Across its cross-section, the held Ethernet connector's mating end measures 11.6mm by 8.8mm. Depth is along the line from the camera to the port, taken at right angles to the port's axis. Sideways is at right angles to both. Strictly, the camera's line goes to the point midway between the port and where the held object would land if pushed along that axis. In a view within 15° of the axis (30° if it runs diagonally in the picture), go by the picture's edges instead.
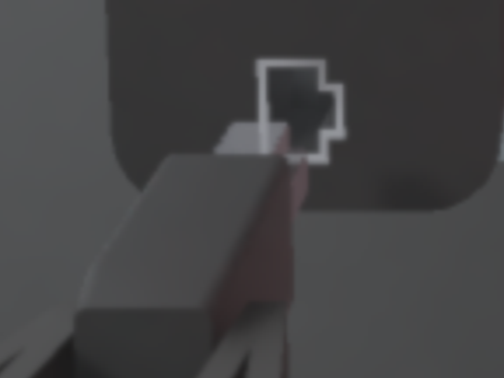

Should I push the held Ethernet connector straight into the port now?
Yes. It's lined up and straight, so slide it straight in.
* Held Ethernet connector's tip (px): (262, 168)
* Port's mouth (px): (293, 110)
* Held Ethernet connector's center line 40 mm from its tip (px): (160, 360)
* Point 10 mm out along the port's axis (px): (276, 142)
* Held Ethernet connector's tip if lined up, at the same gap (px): (262, 168)
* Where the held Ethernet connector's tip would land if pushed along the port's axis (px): (292, 110)
